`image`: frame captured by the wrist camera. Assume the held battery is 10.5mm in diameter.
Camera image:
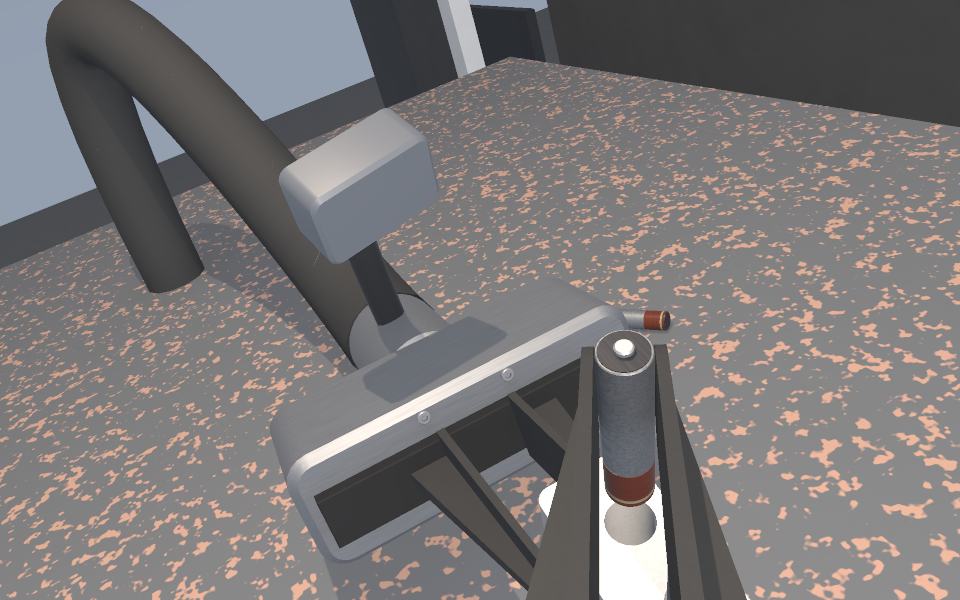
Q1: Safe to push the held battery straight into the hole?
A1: Yes. It's lined up and straight, so slide it straight in.

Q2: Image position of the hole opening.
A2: (630, 521)

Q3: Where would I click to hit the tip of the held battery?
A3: (629, 485)

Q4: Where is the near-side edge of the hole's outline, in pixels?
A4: (631, 545)

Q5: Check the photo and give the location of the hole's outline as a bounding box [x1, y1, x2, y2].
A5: [604, 498, 656, 545]

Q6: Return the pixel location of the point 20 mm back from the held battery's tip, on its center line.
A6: (627, 431)

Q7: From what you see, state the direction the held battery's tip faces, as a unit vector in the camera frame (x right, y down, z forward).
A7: [0.15, 0.69, 0.71]

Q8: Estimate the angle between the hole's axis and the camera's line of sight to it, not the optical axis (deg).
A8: 29

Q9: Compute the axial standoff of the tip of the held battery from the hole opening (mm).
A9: 15

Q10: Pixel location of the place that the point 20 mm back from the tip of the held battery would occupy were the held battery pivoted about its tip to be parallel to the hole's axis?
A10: (627, 431)

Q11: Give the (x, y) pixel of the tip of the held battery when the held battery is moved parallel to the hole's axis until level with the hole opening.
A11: (631, 521)

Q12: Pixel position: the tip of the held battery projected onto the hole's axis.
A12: (628, 486)
